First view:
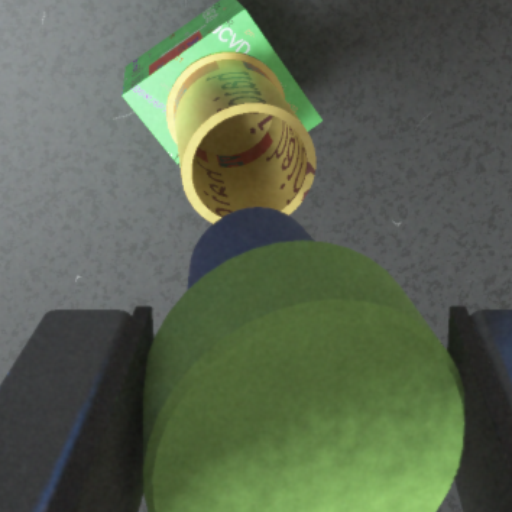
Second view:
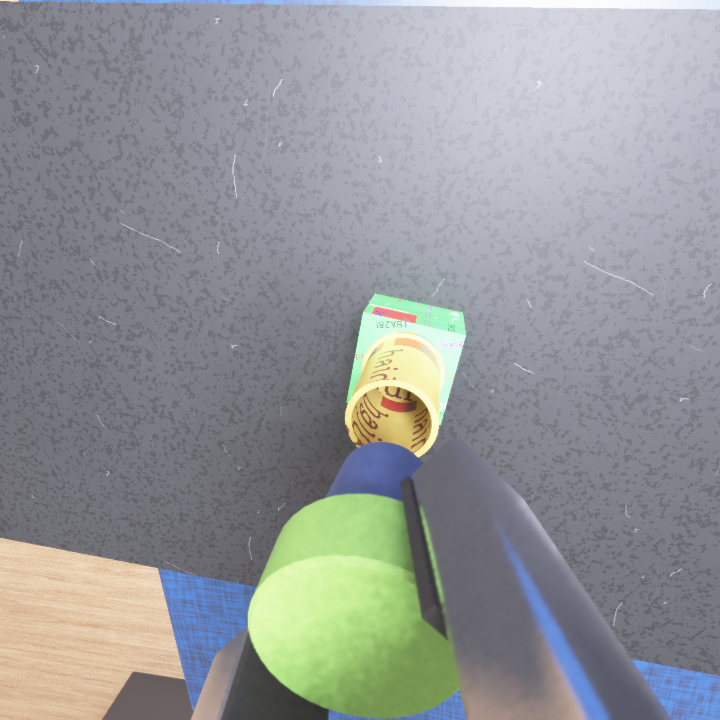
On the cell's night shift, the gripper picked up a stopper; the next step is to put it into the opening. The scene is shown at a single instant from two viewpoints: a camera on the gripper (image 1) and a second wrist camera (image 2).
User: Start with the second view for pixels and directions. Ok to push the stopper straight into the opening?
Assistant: No. Shift the stopper 1.7 mm to the left and 6.0 mm further from the camera. Then guide it straight in.
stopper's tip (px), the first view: (252, 266)
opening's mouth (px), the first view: (250, 168)
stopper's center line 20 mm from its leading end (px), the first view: (273, 329)
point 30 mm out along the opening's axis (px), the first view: (273, 225)
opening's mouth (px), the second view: (391, 422)
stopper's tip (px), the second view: (384, 479)
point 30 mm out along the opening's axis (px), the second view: (379, 472)
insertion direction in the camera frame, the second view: [0.17, -0.35, 0.92]
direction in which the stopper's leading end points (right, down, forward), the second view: [0.14, -0.38, 0.91]
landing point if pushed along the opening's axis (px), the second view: (399, 408)
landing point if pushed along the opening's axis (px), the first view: (226, 178)
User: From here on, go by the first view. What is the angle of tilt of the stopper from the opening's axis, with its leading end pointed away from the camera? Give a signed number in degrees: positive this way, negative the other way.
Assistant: 2
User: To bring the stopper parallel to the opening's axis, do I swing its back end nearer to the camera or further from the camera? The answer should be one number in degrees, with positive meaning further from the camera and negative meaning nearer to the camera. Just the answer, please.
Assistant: 2
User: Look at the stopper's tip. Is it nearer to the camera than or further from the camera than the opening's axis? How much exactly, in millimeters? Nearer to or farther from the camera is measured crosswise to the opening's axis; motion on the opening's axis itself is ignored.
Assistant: 0.2 mm further
